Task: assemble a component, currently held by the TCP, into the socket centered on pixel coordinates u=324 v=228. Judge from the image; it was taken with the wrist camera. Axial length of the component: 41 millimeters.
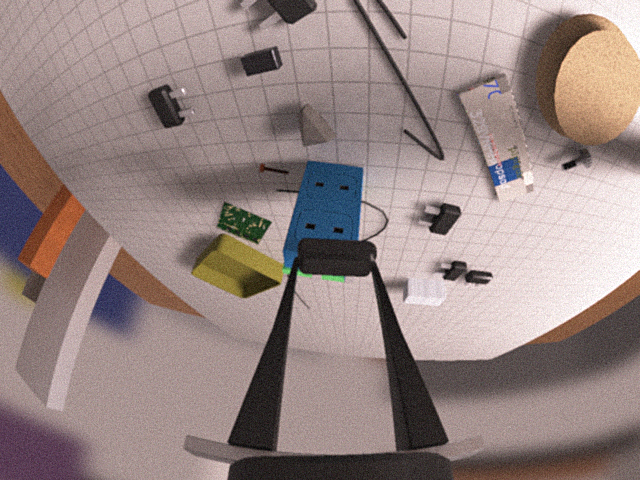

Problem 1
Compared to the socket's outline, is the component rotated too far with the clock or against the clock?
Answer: against
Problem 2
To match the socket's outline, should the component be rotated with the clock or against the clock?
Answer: with
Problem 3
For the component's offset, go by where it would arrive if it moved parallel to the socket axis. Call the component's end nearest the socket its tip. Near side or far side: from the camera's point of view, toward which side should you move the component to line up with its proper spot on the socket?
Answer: Far side
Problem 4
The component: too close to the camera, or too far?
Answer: Too close
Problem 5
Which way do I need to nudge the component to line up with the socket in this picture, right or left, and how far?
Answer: Left, 9.9 mm
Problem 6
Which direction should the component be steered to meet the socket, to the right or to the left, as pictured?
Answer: It should be steered to the left.
